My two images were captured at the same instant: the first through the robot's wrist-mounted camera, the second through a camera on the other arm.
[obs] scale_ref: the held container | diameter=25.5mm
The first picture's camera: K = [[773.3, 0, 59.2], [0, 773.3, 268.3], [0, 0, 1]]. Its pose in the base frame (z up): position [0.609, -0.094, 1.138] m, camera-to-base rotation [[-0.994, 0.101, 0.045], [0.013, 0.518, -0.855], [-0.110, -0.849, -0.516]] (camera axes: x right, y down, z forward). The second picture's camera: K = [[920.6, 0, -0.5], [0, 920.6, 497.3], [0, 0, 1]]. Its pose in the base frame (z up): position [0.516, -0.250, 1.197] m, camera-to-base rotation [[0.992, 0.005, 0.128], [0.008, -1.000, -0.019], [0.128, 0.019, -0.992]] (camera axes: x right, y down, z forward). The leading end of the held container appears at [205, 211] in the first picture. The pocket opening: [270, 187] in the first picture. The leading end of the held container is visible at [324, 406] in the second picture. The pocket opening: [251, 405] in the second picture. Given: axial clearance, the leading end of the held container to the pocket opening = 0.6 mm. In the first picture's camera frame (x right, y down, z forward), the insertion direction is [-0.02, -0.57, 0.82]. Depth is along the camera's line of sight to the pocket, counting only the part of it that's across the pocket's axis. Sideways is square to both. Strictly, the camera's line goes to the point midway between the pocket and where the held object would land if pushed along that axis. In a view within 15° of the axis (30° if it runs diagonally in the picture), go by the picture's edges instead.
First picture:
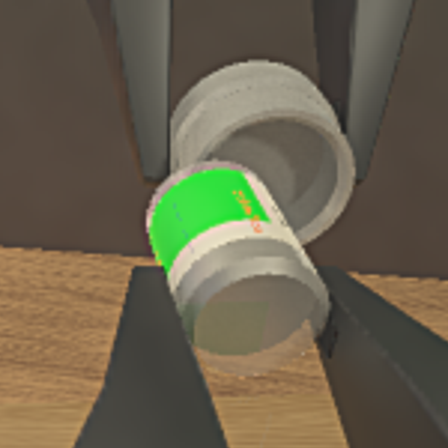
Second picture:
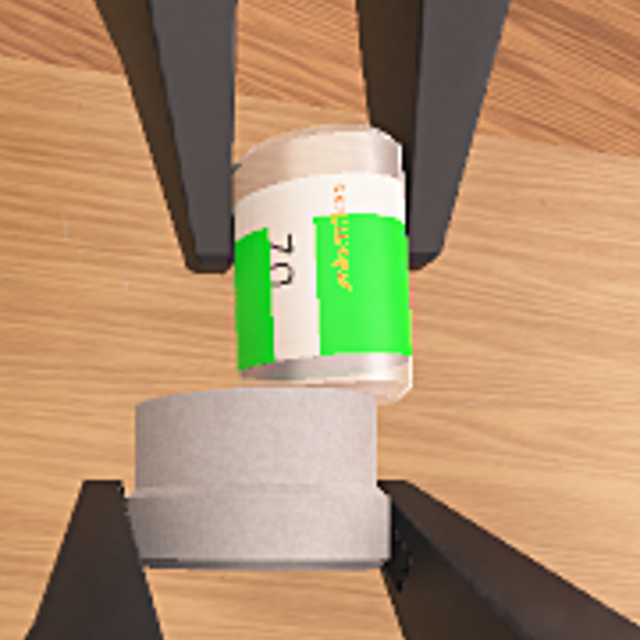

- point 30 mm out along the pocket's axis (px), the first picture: [312, 269]
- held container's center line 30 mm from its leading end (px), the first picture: [242, 294]
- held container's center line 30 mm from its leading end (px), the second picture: [314, 213]
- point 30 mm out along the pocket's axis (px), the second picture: [249, 206]
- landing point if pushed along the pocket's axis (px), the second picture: [324, 410]
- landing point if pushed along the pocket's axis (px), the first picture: [205, 210]
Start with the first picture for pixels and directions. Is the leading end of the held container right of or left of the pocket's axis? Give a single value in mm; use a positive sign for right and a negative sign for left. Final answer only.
-13.9
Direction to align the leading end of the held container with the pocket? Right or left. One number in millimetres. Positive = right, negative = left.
13.9
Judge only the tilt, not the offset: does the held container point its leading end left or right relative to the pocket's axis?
left
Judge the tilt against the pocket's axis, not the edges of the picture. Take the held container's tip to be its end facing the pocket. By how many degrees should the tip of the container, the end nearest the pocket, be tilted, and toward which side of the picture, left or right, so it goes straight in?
3° to the right
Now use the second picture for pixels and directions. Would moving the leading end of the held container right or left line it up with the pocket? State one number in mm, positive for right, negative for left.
-10.5
